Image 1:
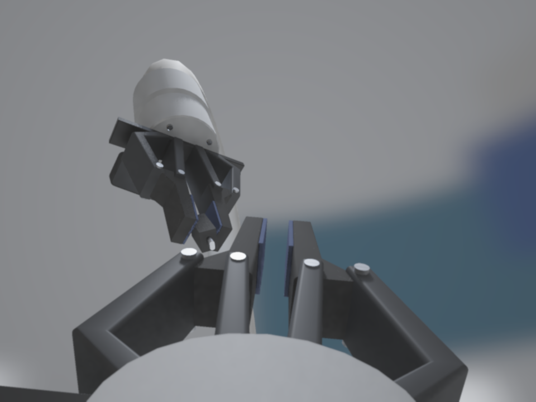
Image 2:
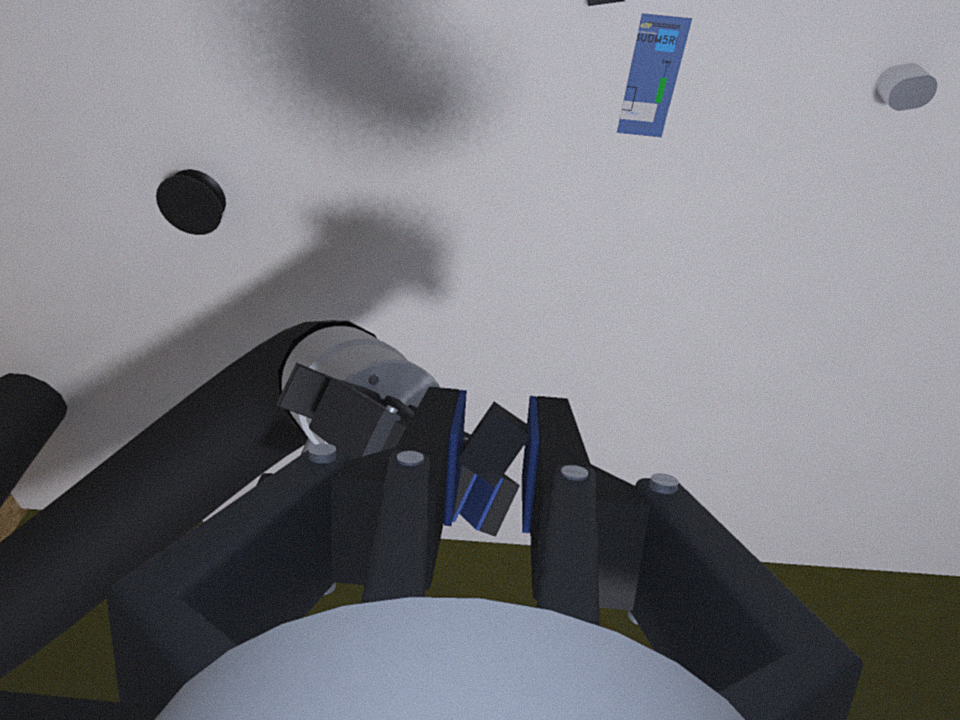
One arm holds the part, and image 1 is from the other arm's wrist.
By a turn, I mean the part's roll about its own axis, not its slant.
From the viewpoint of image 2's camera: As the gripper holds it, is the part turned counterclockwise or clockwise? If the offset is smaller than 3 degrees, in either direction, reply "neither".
Clockwise
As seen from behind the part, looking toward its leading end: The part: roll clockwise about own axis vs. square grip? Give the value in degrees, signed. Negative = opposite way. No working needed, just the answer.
+30
